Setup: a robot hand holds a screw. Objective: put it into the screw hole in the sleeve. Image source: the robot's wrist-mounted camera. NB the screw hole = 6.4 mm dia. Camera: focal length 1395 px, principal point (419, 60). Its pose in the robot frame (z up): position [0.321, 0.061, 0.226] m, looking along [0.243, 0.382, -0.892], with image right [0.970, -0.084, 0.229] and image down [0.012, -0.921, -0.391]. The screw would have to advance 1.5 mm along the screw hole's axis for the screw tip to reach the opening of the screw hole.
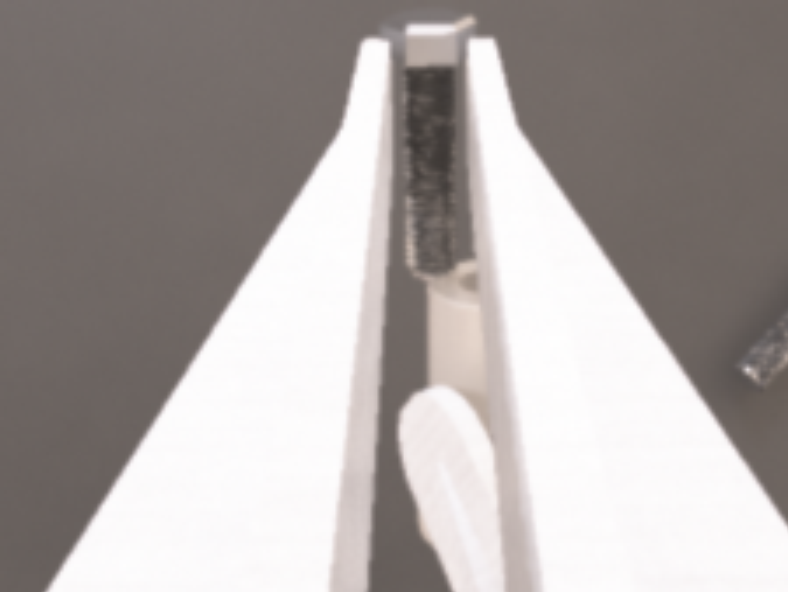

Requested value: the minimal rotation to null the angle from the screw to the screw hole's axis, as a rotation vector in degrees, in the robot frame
[0, 0, 0]

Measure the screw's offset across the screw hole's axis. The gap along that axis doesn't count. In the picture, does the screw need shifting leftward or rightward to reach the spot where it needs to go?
It needs shifting rightward.

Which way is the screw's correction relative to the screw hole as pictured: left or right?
Right

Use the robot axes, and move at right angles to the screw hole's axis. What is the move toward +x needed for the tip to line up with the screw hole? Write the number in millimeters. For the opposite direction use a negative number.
5.9

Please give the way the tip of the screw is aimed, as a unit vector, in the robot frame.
[0.09, -0.79, -0.61]

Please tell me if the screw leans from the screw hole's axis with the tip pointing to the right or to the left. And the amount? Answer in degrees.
0°

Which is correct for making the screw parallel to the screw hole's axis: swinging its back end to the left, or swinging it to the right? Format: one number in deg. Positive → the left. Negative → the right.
0

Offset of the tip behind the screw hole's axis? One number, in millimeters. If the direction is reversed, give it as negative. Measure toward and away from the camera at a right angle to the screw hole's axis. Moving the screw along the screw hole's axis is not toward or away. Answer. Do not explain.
0.4

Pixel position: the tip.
(431, 269)

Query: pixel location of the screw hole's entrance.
(485, 282)

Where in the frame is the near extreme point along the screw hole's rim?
(485, 293)

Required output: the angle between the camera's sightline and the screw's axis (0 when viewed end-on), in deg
66°

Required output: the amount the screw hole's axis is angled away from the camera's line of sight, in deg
66°

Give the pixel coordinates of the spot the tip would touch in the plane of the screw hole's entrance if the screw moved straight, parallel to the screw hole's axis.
(431, 280)

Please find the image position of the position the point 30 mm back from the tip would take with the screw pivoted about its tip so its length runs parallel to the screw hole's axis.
(428, 19)
